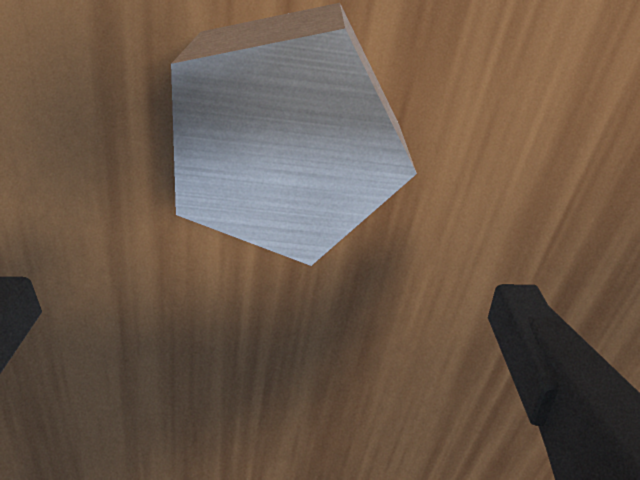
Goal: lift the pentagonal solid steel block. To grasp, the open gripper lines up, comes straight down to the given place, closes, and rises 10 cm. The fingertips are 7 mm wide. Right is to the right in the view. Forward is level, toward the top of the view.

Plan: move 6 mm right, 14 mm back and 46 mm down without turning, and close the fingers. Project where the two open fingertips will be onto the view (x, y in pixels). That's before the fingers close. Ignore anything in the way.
(141, 234) and (460, 239)

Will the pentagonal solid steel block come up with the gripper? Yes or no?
No
